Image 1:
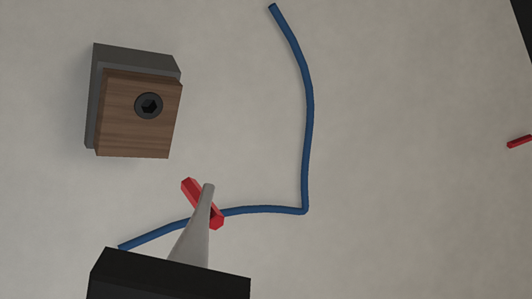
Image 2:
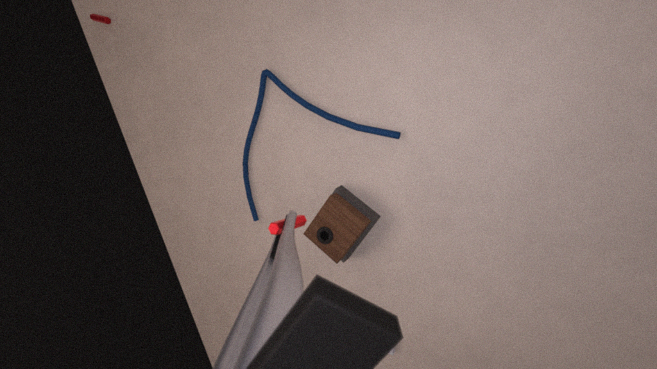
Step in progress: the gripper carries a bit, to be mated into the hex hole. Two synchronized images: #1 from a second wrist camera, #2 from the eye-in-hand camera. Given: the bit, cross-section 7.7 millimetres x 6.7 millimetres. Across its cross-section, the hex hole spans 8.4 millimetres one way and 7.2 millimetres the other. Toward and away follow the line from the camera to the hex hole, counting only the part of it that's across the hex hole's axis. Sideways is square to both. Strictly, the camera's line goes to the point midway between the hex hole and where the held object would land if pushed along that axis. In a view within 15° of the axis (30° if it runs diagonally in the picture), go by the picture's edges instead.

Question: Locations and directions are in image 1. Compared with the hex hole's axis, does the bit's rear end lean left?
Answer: no

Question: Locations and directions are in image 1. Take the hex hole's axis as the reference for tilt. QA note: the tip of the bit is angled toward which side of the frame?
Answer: Left

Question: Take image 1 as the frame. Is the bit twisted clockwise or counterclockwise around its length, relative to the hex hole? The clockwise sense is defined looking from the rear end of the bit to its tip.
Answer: clockwise

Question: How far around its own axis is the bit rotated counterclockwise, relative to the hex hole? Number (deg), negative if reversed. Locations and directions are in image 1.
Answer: -22.9

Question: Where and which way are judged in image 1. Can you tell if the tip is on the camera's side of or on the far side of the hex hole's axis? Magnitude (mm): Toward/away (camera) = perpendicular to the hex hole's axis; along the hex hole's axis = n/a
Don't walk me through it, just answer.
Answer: far side, 21.6 mm
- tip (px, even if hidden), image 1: [187, 183]
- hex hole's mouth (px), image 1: [149, 106]
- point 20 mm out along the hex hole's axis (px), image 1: [159, 121]
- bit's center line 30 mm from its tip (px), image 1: [215, 221]
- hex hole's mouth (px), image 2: [324, 235]
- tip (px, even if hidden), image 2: [302, 219]
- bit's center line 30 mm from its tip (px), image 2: [274, 228]
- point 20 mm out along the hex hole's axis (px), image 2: [313, 242]
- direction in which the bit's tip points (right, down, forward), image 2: [0.44, -0.05, 0.90]
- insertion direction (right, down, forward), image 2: [0.38, -0.09, 0.92]
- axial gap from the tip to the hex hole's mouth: 42.9 mm
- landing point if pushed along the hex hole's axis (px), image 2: [327, 208]
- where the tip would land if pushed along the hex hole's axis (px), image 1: [163, 142]
